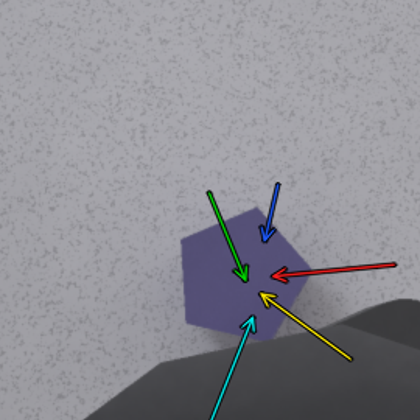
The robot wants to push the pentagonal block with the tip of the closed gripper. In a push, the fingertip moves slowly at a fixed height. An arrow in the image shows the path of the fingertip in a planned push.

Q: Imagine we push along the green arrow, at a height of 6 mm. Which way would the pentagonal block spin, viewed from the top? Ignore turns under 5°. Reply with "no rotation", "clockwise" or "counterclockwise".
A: no rotation
